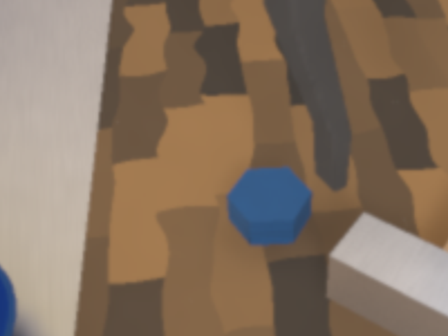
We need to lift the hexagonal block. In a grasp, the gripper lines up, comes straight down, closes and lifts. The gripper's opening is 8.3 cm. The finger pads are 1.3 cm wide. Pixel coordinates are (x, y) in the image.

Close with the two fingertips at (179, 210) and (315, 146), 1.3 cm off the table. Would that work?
No
